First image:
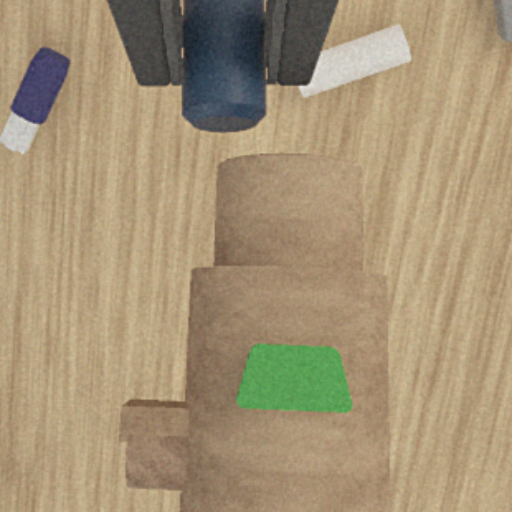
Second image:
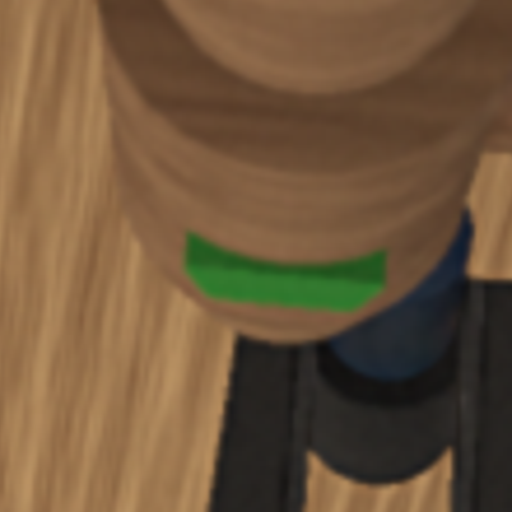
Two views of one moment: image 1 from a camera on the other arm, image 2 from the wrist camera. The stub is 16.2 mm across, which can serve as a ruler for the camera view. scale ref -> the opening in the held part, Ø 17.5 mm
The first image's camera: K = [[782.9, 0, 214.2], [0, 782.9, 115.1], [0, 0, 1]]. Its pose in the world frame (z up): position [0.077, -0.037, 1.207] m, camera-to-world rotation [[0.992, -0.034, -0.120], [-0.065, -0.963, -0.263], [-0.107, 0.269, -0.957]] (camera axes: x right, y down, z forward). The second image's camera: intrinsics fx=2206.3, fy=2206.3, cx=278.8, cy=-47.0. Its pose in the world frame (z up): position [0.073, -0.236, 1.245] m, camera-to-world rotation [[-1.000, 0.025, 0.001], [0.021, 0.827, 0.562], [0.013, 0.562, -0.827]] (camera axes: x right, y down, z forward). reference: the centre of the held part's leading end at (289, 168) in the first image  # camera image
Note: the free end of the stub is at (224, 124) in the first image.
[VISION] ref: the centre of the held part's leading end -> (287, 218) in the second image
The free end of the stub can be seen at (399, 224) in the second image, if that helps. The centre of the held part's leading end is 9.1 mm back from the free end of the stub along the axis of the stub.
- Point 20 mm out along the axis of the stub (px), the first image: (224, 230)
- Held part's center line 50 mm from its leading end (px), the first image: (284, 465)
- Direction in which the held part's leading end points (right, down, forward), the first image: [0.04, -0.97, 0.26]
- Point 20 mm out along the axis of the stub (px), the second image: (407, 161)
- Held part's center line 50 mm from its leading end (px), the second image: (306, 28)
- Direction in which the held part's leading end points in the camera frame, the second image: [-0.03, 0.42, 0.91]
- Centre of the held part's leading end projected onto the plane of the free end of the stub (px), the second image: (287, 245)
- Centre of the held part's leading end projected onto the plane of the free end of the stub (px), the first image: (287, 119)
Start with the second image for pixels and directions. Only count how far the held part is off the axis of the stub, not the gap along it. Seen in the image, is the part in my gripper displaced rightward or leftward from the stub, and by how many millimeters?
Leftward, 12 mm
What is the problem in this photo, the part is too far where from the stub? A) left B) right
A
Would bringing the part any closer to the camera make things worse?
Yes
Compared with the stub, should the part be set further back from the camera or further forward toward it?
Further back
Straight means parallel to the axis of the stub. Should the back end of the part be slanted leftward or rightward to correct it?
It should be slanted leftward.
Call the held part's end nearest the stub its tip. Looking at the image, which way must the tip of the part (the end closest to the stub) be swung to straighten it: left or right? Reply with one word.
right
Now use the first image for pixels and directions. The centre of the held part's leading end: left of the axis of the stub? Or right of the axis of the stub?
Right
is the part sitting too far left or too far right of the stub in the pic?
too far right
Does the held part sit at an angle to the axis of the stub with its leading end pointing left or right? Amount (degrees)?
Right, 2°
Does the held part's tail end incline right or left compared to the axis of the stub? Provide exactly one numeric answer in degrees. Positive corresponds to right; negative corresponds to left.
-2
